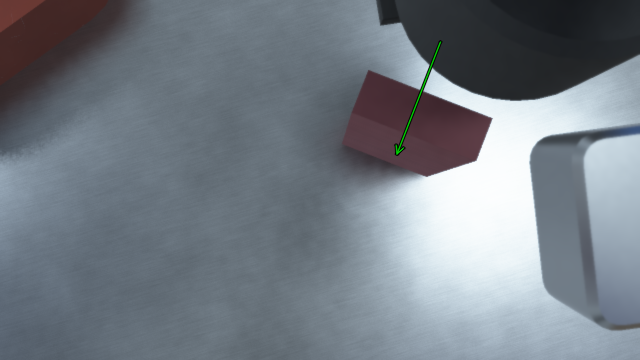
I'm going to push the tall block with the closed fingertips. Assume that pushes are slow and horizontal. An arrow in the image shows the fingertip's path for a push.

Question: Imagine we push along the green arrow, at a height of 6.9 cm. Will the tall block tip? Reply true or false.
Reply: true
